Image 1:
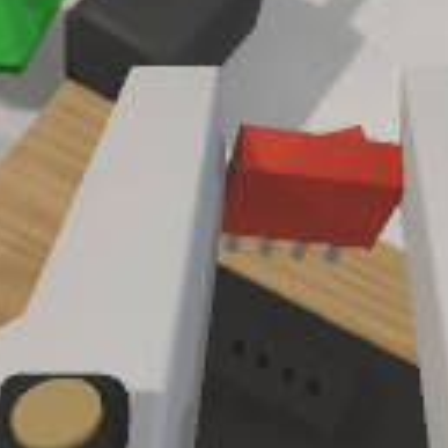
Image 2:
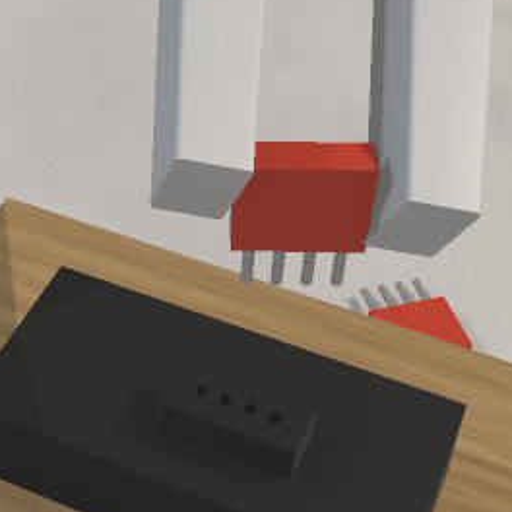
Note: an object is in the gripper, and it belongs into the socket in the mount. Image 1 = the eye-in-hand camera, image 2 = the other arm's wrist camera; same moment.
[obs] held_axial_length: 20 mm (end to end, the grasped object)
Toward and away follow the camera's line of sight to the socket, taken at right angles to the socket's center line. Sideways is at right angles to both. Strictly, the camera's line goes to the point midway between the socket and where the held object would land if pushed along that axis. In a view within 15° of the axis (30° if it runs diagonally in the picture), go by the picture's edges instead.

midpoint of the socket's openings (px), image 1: (277, 366)
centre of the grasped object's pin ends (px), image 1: (281, 252)
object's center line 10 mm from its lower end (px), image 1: (301, 206)
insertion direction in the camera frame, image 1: [-0.21, 0.54, 0.81]
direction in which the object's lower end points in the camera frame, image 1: [-0.21, 0.54, 0.81]
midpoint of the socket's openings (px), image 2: (237, 403)
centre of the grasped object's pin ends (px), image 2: (291, 281)
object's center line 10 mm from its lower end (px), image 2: (298, 219)
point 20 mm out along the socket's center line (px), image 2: (247, 300)
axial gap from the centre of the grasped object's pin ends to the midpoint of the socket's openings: 26.1 mm
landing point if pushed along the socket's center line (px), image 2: (273, 419)
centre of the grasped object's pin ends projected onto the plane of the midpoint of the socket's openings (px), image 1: (240, 343)
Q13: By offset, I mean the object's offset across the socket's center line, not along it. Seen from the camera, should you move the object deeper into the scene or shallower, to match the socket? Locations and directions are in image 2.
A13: Deeper
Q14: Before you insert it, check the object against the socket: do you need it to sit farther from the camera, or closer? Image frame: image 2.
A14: Farther
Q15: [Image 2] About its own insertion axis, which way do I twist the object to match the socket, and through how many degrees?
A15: Clockwise, through 24 degrees.
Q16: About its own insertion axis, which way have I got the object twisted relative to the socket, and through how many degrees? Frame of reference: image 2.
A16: Counterclockwise, through 24 degrees.
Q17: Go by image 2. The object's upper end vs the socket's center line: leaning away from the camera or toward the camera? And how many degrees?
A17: 0°
